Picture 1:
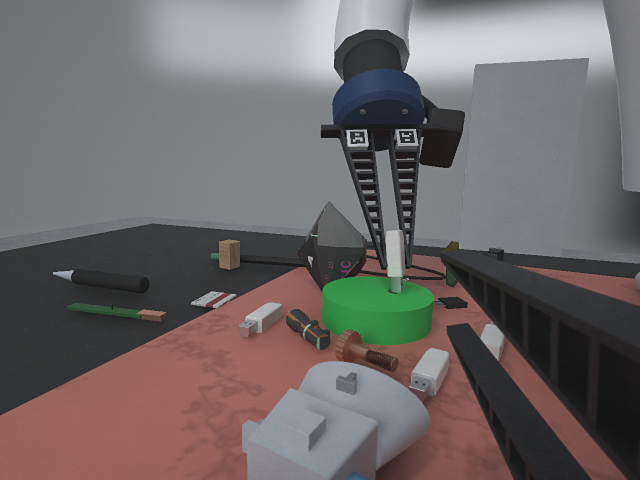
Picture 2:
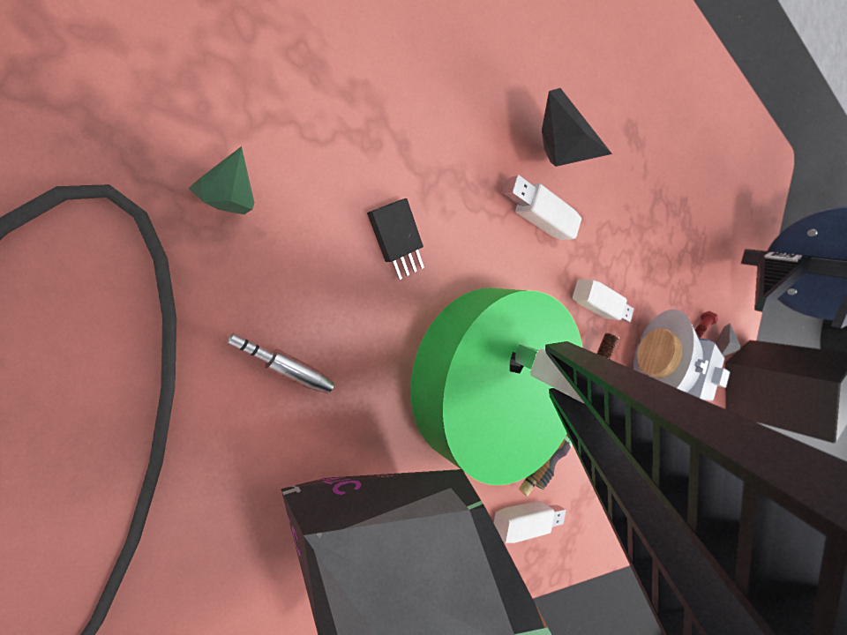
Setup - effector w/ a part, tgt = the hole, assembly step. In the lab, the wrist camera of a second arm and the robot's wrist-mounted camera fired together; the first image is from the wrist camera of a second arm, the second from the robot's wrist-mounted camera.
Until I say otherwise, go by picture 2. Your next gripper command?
Swing the part's tail end 7.6 degrees toward the top of the picture and 3.2 degrees away from the viewer, pivoting on its tip. Move the part 4.0 mm toward the bottom of the picture and 1.0 mm toward the viewer. Then guide it straight in.
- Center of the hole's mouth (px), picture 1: (392, 291)
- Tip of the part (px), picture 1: (397, 291)
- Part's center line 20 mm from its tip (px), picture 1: (396, 264)
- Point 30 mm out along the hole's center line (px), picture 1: (395, 251)
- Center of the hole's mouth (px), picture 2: (517, 363)
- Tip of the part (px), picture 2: (522, 354)
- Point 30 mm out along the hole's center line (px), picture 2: (584, 382)
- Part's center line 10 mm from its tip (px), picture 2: (540, 362)
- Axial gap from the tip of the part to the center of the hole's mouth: 0.7 mm
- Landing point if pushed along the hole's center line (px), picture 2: (521, 353)
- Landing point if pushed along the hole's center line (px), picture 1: (397, 292)

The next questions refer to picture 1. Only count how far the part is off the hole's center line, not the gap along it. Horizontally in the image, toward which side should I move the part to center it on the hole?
The left.

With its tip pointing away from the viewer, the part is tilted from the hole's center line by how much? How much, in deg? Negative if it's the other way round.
-5.1
